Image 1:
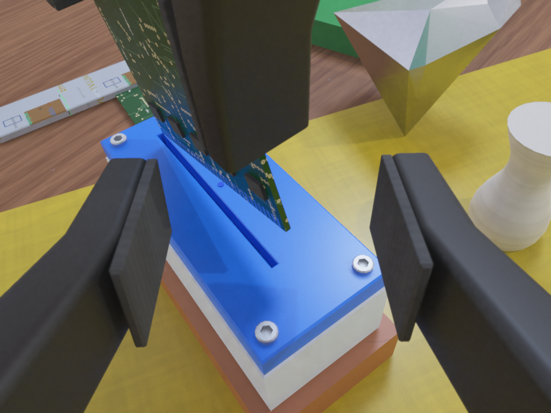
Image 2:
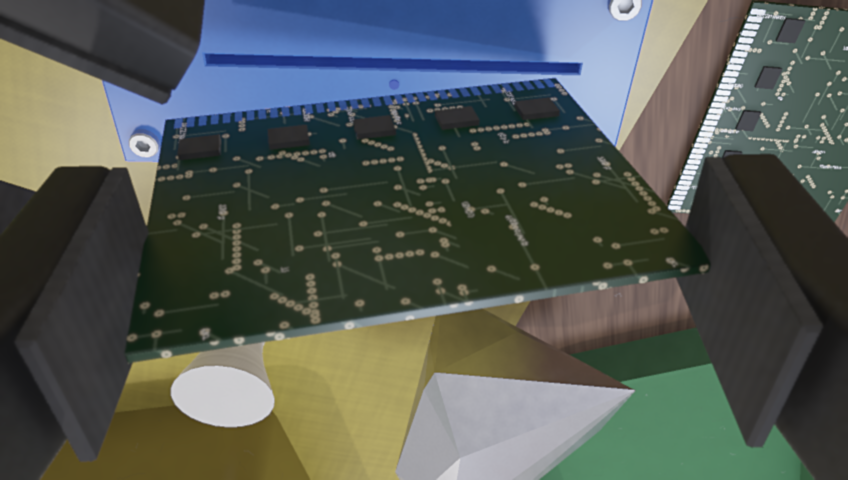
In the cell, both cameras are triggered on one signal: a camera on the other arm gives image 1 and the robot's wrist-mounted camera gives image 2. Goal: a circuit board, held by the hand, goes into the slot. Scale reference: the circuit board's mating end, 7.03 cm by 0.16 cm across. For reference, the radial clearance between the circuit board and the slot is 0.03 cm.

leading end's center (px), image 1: [216, 173]
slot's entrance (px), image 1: [209, 191]
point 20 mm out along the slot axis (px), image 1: [198, 144]
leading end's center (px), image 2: [368, 101]
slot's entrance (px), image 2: [394, 64]
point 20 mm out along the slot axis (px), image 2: [392, 122]
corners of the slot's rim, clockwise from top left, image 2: [208, 54], [576, 63], [574, 74], [210, 64]
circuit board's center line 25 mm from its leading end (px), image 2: [392, 171]
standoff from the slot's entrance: 10.6 mm
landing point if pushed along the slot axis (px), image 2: [370, 72]
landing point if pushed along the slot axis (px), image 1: [221, 196]

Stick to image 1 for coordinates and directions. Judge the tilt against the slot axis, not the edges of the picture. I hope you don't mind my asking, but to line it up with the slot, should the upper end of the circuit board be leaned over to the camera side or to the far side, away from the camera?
Camera side

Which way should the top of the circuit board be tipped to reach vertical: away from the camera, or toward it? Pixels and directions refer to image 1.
toward

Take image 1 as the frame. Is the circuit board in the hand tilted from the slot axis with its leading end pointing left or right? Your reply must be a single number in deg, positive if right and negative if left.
9

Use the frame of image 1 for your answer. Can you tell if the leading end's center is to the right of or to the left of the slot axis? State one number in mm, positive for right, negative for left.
3.2

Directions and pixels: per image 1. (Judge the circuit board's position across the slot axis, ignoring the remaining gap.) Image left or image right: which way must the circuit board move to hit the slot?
Image left

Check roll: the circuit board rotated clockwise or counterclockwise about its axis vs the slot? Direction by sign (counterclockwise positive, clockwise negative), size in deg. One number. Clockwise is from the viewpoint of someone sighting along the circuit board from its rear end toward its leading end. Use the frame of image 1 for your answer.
3

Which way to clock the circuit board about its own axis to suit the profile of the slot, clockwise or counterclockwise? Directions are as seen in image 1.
clockwise

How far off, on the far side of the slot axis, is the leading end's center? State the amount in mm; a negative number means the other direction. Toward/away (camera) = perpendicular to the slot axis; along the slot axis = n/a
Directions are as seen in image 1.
-3.5

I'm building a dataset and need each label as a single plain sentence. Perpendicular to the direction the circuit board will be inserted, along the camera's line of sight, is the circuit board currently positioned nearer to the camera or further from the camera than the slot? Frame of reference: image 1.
It is positioned nearer to the camera.

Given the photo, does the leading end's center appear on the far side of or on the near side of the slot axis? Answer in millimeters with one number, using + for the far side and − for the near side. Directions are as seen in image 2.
2.0

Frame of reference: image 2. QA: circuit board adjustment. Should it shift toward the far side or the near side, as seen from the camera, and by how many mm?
Near side, 2.0 mm

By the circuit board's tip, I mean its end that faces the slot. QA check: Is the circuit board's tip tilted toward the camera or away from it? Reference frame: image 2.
The tip is tilted 6° away from the camera.

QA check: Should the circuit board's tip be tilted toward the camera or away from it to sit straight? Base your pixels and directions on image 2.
The tip should be tilted 6° toward the camera.
